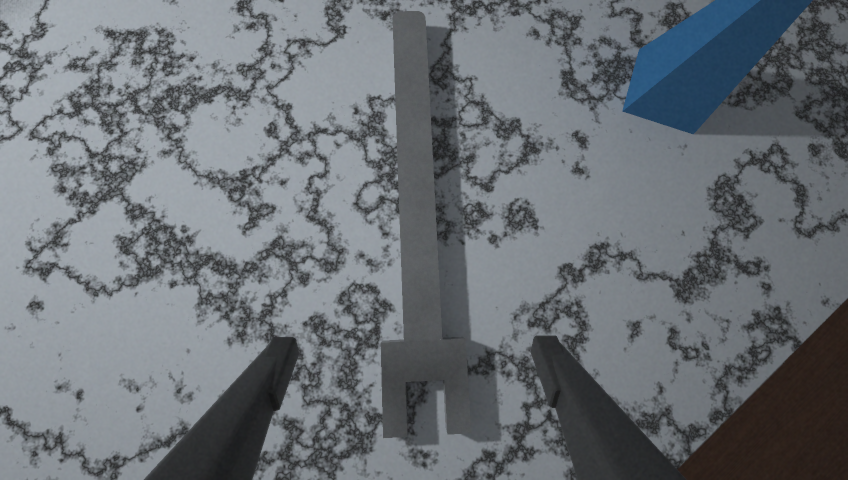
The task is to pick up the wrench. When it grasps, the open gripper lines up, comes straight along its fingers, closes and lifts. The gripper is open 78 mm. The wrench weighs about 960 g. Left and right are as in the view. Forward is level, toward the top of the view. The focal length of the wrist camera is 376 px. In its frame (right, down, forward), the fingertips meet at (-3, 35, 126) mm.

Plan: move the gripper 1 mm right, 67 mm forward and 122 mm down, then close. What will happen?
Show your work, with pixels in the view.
Open fingertips: (360, 225) and (474, 225)
Their height above the table: 12 mm
Way in: clear.
The fingers overlap it by 6 mm from their tips.
Width at the pads: 24 mm
Once gripped, the pads press on it head-on.
Weight: about 960 g
Center of mass: (417, 224)
The pads can hold that.
Answer: It's held firmly, and lifts cleanly.

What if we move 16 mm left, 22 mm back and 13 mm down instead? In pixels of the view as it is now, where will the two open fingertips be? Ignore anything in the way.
(260, 407) and (480, 405)

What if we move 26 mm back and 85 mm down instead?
(343, 378) and (486, 376)

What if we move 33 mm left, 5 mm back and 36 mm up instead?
(109, 382) and (441, 379)
